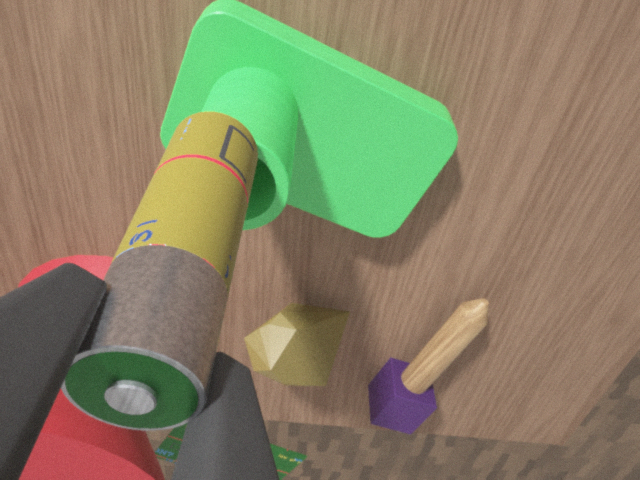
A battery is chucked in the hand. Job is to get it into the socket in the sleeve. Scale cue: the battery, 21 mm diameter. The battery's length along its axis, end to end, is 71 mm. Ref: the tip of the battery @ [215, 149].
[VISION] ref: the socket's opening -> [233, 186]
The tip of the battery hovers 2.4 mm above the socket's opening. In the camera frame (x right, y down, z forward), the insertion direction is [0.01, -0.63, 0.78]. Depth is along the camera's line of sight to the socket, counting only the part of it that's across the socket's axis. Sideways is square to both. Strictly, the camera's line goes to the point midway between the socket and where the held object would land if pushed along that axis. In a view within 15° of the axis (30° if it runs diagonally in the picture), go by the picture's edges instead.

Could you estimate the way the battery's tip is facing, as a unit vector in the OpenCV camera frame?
[0.01, -0.64, 0.77]
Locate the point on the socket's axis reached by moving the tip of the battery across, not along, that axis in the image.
[231, 191]
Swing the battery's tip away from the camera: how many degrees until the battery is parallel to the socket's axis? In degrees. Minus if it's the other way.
1
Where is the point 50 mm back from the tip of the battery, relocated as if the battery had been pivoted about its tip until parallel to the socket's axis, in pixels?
[166, 290]
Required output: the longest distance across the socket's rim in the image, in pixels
87 px
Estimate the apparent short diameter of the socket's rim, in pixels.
71 px
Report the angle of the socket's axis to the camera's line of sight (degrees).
34°
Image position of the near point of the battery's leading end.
[226, 113]
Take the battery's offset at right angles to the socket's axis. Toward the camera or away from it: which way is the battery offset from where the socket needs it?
Toward
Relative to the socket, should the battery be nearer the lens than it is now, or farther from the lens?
Farther
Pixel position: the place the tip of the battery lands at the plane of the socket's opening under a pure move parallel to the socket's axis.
[217, 145]
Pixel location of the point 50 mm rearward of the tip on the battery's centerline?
[166, 295]
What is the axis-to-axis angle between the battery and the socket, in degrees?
1°
